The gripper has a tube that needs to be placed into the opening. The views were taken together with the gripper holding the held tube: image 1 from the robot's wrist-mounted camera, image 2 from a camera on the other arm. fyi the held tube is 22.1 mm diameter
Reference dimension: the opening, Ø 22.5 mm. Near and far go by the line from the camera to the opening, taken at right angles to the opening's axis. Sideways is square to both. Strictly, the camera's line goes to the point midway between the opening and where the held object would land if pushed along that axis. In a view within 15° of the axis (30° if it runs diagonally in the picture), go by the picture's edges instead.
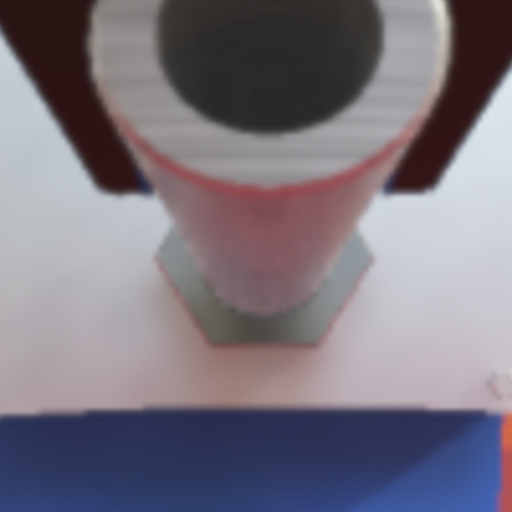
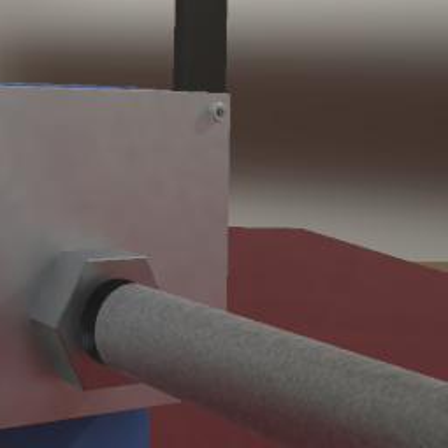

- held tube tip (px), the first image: (264, 251)
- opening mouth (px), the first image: (264, 254)
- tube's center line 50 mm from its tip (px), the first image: (265, 213)
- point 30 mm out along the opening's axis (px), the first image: (265, 235)
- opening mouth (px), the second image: (116, 322)
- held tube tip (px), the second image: (130, 328)
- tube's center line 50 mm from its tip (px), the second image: (292, 390)
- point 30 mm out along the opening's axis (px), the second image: (201, 355)
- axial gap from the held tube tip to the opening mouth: 5 mm
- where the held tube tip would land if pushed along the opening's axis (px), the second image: (116, 322)
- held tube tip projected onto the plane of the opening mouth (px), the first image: (264, 254)
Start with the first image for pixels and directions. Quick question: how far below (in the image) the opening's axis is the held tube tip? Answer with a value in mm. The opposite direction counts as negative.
0
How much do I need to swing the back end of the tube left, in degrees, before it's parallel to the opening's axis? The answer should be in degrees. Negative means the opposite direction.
0
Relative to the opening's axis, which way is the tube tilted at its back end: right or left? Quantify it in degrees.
0 degrees
